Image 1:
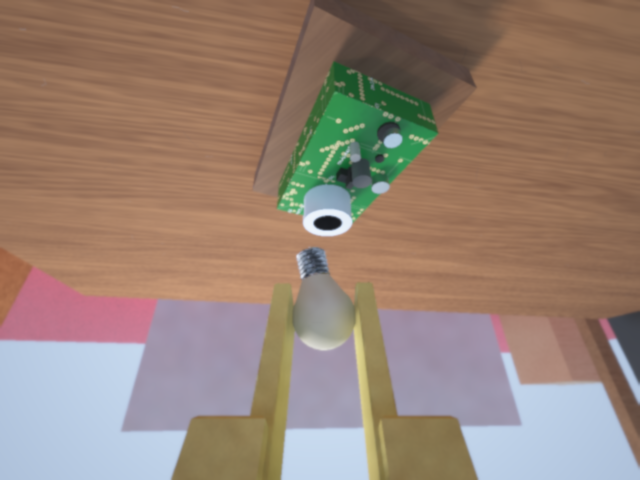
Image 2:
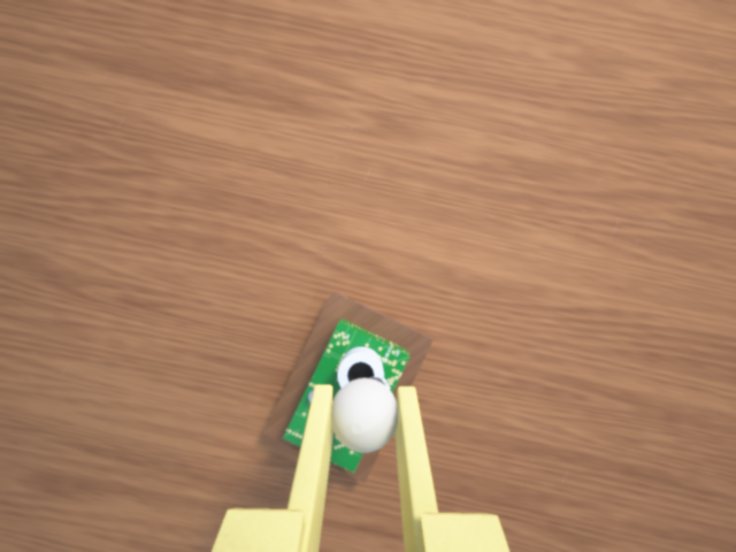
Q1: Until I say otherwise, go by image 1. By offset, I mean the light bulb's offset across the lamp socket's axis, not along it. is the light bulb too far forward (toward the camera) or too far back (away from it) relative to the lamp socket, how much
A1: too far forward, 1.4 mm
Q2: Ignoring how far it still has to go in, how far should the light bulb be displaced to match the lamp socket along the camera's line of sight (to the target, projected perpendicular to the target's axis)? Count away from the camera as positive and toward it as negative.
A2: +1.4 mm
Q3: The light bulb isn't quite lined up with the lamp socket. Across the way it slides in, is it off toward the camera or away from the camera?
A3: toward
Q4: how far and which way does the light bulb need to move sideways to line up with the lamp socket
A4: 7.3 mm right
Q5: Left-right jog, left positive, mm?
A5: -7.3 mm
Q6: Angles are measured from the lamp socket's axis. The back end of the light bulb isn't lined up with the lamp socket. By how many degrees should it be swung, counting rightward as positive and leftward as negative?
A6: -11°
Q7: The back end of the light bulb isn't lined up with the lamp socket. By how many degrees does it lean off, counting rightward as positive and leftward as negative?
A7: +11°
